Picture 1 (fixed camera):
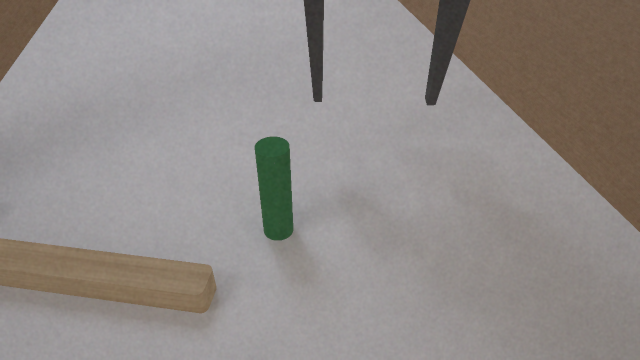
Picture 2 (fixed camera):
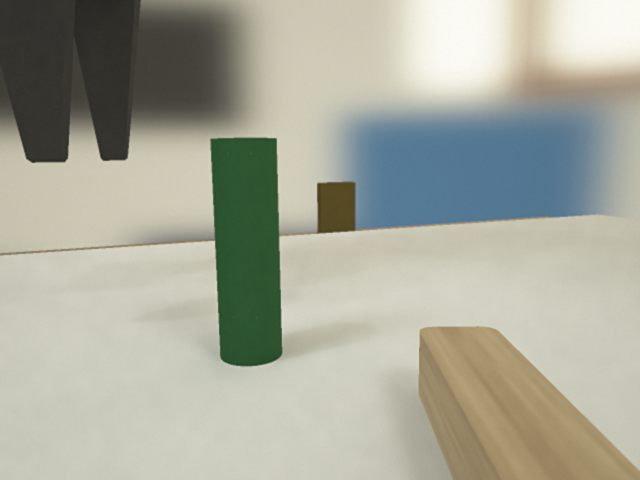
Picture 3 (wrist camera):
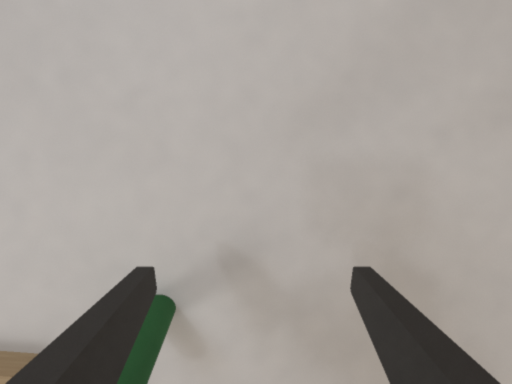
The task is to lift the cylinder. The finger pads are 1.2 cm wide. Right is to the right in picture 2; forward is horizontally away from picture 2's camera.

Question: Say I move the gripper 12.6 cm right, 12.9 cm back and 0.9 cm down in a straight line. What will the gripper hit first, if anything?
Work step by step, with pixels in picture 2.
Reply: Path of the gripper's tip: (87, 161) to (412, 203)
Height above the table: 7.0 cm to 6.0 cm
After 12.7 cm, a finger hits the cylinder at (246, 178).
Answer: The cylinder
